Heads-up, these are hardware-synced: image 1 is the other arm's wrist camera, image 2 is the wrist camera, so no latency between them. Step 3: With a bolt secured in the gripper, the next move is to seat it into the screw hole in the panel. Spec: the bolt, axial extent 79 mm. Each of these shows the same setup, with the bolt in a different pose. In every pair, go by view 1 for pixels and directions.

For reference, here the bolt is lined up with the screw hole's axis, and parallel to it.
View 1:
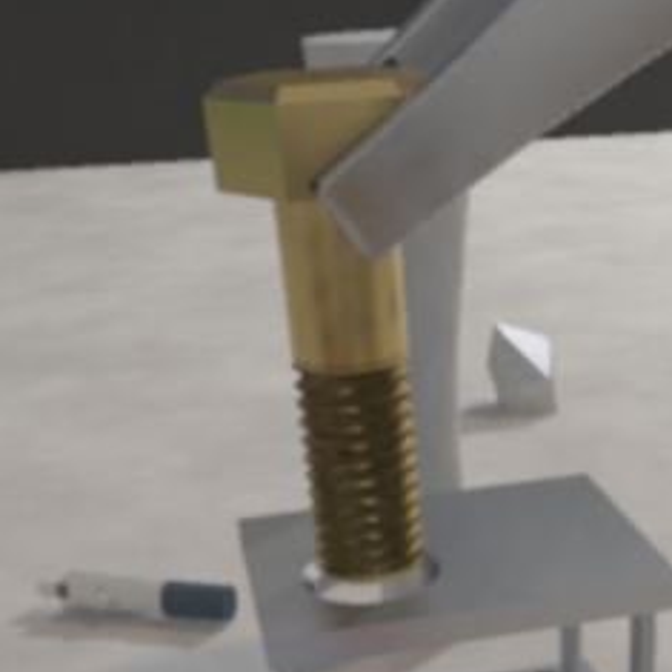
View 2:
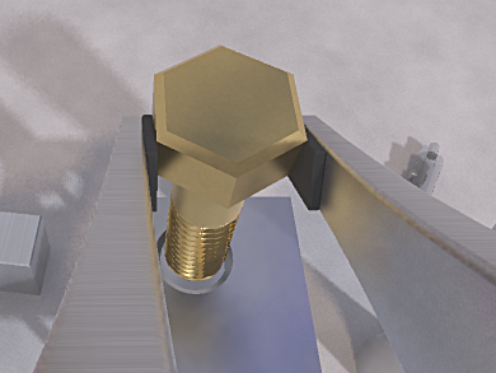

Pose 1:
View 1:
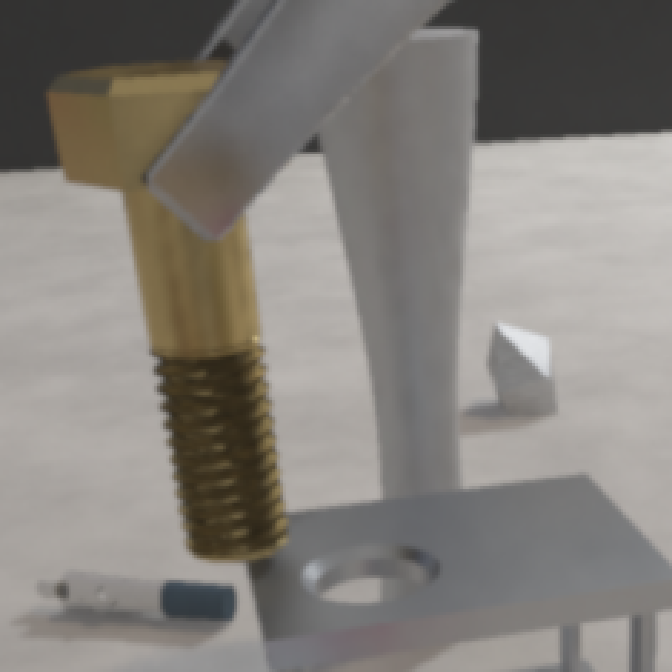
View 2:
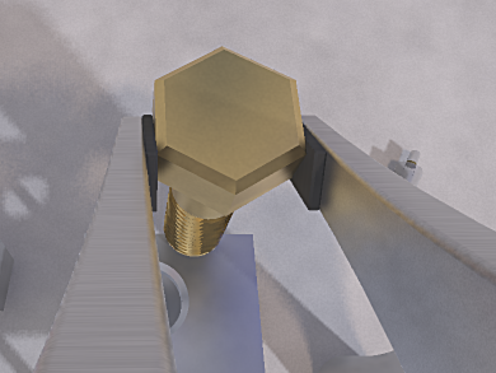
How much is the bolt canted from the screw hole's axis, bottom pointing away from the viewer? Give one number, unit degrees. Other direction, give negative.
0

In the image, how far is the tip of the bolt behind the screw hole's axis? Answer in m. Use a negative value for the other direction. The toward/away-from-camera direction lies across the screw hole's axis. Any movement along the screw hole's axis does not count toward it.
0.0128

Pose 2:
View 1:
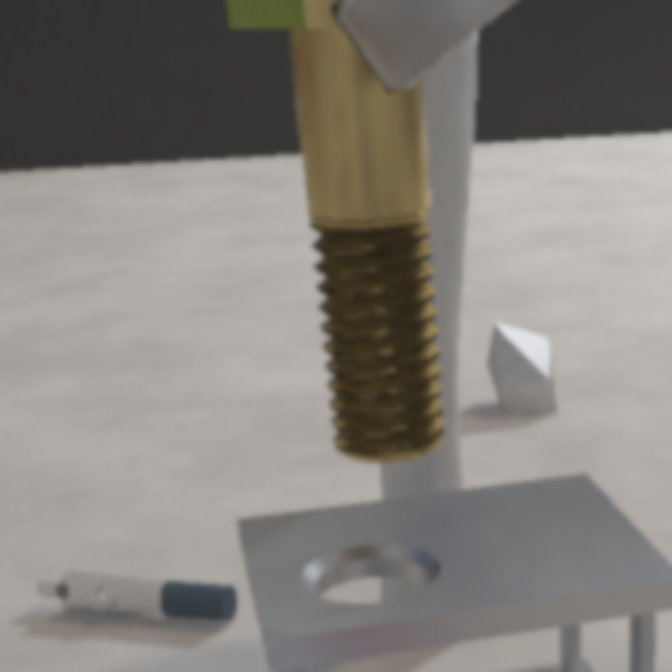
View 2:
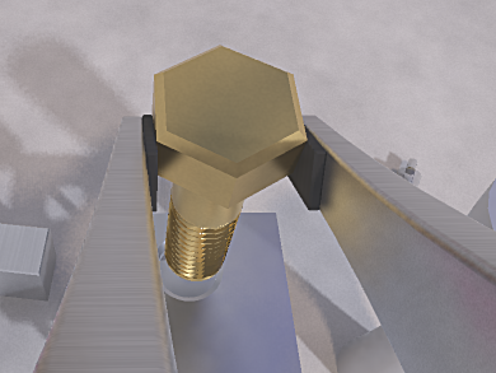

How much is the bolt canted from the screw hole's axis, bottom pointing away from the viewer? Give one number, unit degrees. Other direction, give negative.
0

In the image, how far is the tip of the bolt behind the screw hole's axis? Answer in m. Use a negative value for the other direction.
0.0005
